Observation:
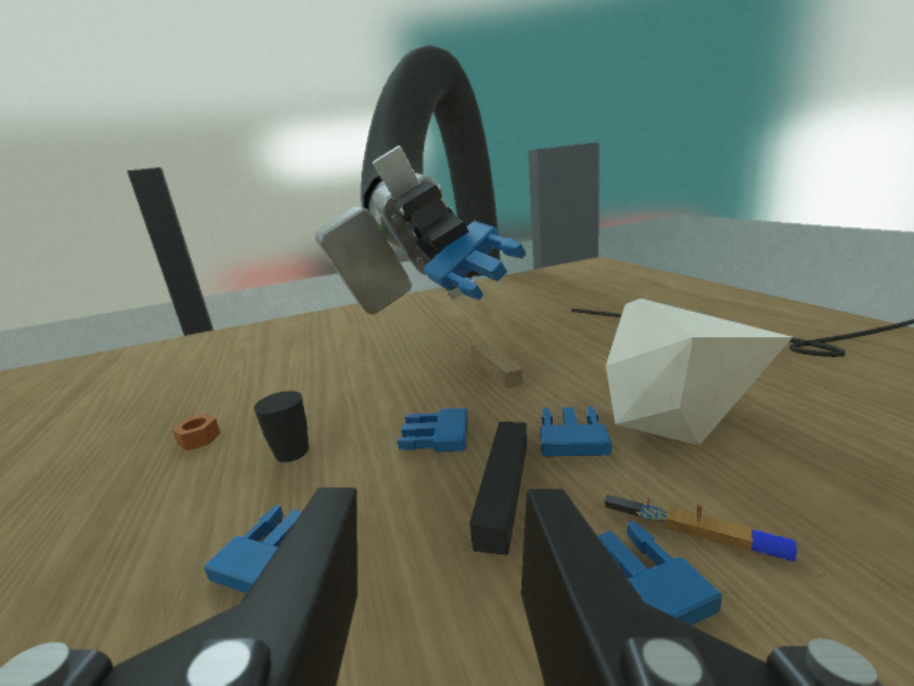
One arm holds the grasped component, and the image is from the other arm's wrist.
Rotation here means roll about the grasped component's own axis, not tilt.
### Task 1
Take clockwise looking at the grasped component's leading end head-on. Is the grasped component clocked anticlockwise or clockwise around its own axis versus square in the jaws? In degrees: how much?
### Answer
8° anticlockwise
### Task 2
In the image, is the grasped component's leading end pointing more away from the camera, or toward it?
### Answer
Toward
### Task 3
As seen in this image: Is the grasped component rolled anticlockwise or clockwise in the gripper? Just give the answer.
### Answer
Anticlockwise
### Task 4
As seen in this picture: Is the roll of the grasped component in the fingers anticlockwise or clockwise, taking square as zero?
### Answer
Anticlockwise
